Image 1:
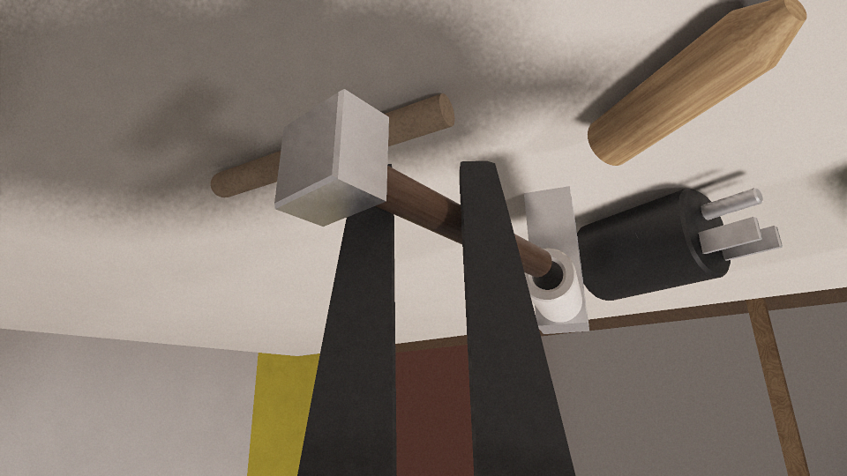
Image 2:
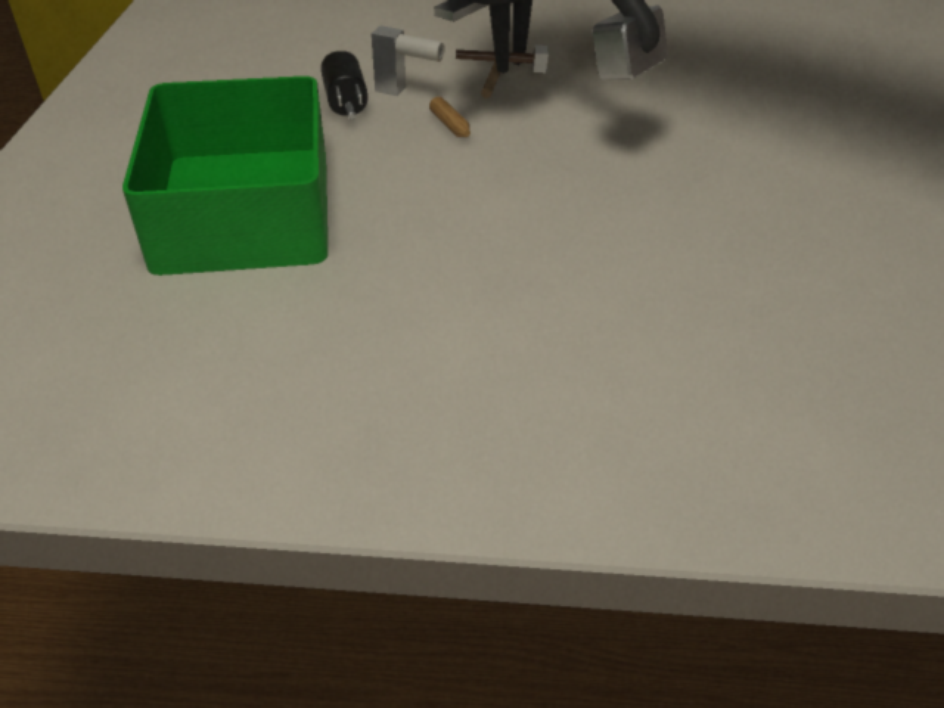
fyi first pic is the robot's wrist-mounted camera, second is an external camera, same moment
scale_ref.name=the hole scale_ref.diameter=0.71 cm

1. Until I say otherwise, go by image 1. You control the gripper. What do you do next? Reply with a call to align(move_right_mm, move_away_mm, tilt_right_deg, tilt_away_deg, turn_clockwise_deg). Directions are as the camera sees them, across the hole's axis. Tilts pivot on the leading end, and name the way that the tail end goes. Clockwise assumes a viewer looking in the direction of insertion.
align(0.6, -0.2, 20, -9, 0)
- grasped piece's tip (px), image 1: (538, 263)
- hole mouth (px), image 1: (547, 274)
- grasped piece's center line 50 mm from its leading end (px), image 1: (363, 177)
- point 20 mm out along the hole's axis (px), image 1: (535, 249)
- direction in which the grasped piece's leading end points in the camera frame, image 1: [0.66, 0.28, 0.70]
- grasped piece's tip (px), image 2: (455, 54)
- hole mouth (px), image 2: (441, 51)
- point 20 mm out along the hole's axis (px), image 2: (469, 57)
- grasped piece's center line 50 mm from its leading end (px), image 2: (532, 58)
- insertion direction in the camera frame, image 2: [-0.93, -0.27, 0.26]
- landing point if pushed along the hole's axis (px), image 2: (441, 51)
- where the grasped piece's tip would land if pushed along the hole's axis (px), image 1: (544, 274)
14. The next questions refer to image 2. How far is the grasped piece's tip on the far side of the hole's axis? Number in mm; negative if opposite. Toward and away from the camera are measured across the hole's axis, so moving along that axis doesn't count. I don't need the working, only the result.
0.5
